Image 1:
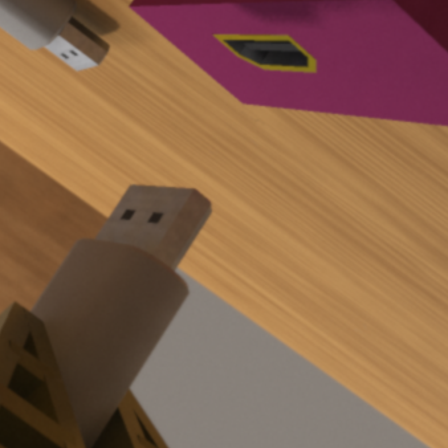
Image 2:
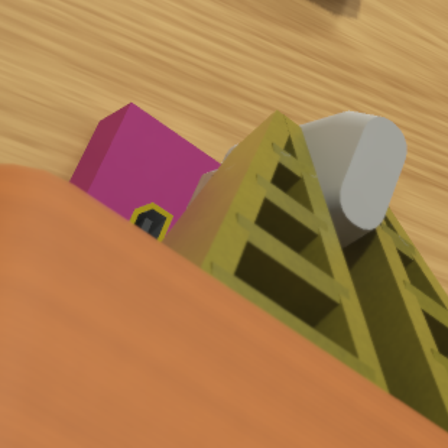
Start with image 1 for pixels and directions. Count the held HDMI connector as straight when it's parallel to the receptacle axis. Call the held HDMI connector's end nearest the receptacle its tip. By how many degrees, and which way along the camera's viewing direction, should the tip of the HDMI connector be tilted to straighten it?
6° toward the camera

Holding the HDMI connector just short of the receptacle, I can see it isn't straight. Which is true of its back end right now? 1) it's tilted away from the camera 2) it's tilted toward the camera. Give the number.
2

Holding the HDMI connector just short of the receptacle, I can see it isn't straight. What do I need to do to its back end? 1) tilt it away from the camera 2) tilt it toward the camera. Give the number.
1

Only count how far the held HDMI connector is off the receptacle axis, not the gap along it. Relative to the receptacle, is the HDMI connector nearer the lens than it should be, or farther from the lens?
Farther

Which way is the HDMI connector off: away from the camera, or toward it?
away

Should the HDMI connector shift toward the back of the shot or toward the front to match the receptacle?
Toward the front
